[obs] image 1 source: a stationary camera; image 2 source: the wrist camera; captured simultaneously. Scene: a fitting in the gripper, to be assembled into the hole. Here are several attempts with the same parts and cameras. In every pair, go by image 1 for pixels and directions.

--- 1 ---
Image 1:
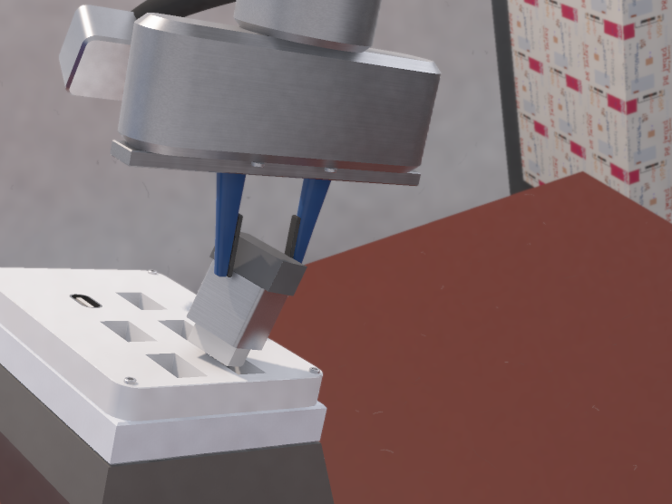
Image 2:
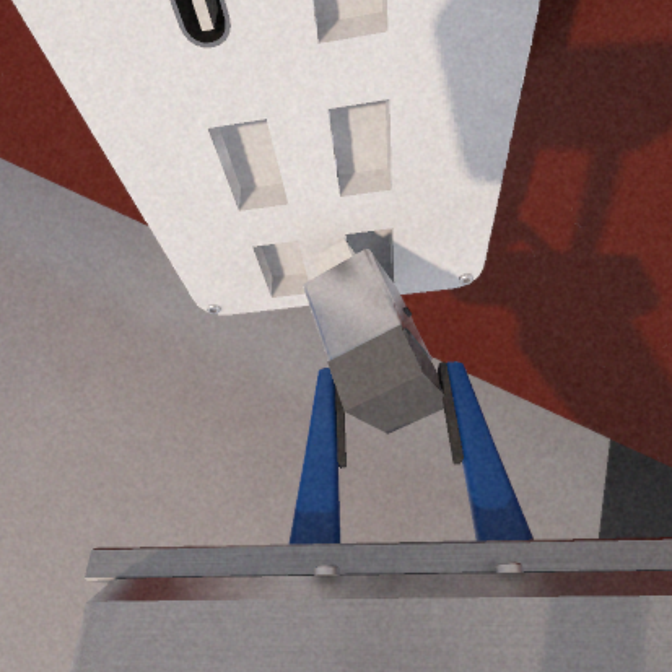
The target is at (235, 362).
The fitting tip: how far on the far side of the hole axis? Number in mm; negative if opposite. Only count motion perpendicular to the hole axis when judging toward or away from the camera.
-3
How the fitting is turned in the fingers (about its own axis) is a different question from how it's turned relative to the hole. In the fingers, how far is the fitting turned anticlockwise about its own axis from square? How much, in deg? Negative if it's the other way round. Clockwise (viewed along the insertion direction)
22
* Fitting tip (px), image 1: (214, 354)
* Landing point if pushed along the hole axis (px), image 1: (213, 360)

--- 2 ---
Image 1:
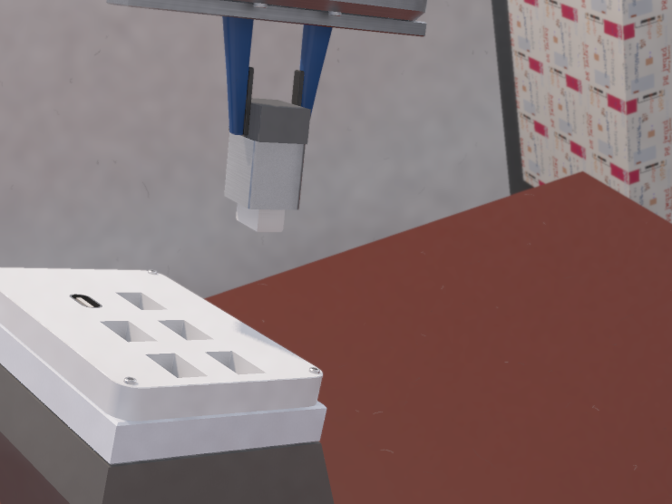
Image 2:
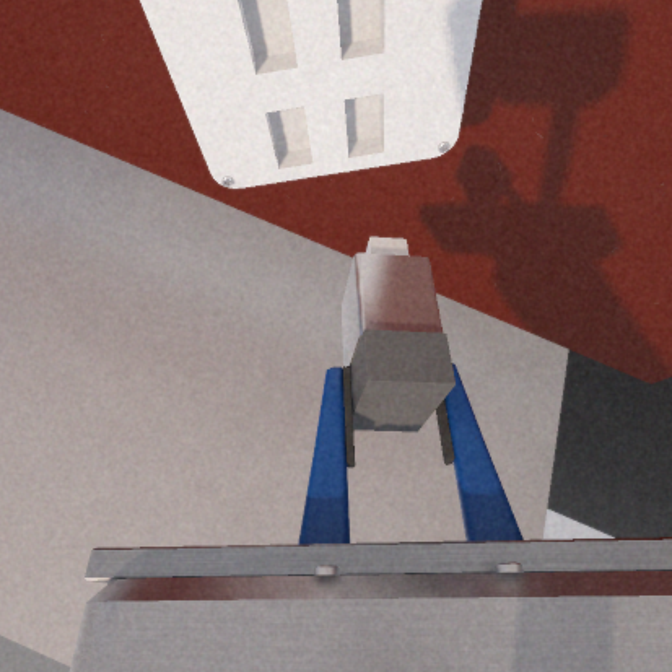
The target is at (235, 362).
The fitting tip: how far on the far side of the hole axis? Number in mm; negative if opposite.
-6
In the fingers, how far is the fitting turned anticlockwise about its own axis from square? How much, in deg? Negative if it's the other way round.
-11
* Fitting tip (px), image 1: (258, 225)
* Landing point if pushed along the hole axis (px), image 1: (231, 366)

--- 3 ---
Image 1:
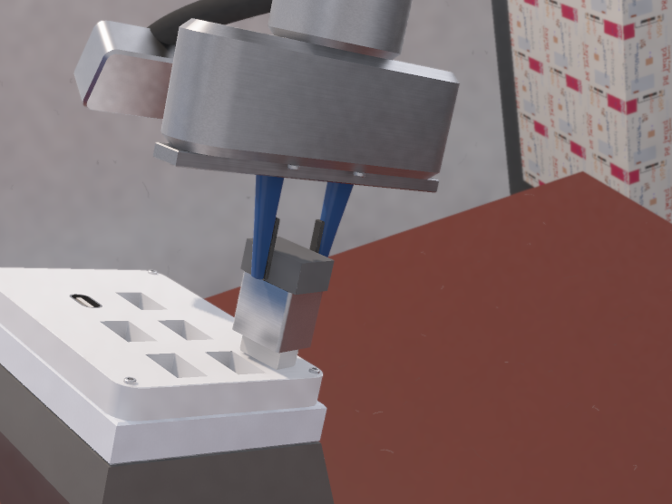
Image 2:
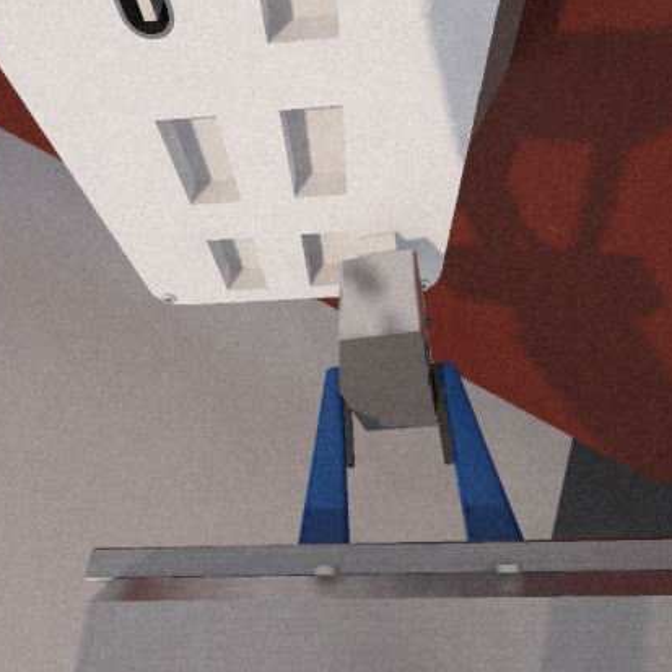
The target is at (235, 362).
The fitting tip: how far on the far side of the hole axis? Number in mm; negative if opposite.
11
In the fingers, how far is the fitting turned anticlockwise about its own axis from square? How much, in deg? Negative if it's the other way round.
11
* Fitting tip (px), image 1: (266, 358)
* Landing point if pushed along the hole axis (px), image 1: (266, 360)

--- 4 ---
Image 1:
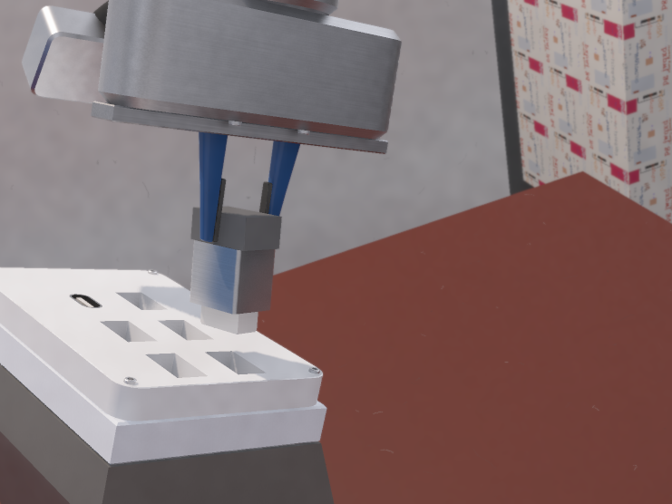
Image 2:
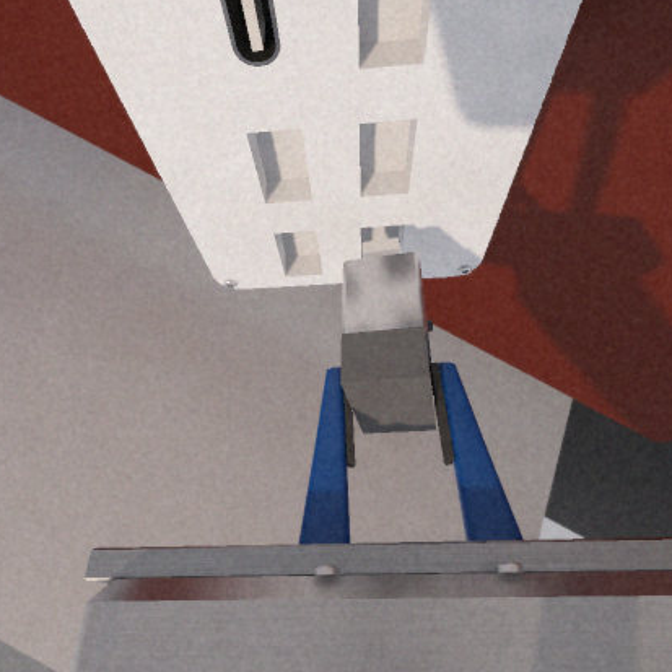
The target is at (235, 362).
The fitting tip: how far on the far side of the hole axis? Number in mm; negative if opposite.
7
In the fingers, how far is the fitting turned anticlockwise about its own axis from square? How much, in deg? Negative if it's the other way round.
9
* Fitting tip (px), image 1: (228, 327)
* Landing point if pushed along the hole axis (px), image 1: (222, 354)

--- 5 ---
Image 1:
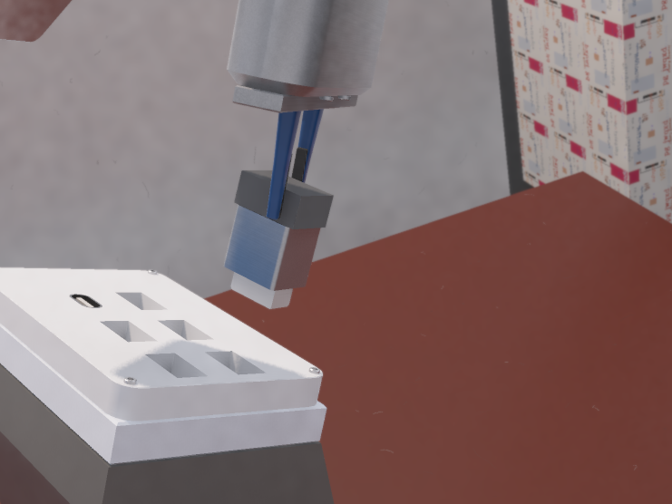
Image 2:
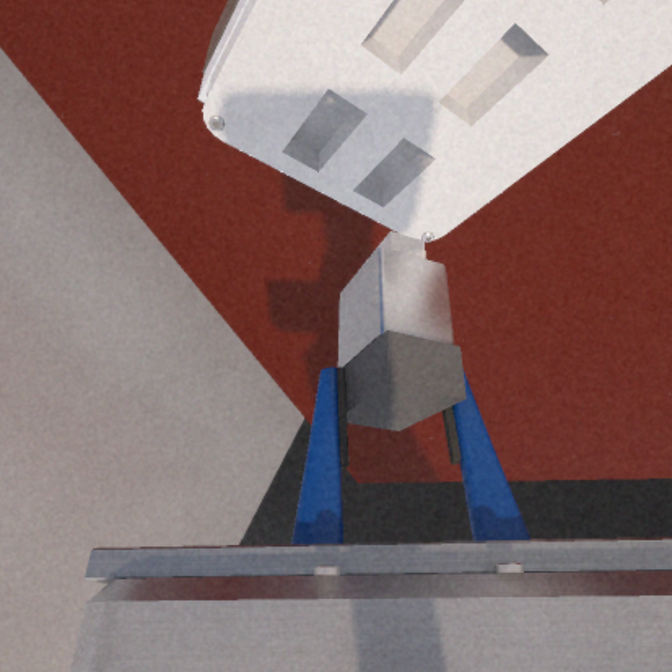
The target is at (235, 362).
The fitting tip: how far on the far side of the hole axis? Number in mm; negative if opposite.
-5
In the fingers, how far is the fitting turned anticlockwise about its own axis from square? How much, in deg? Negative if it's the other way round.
-26
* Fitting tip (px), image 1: (259, 297)
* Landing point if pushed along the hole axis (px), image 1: (245, 368)
